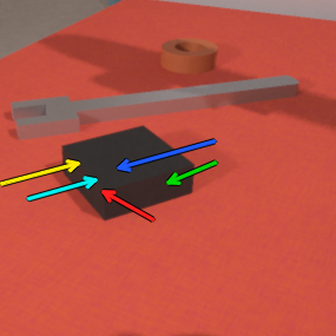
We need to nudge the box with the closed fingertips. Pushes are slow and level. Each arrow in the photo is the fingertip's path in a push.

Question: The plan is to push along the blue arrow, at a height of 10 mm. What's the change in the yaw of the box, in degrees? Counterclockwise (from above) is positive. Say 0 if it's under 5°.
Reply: 21
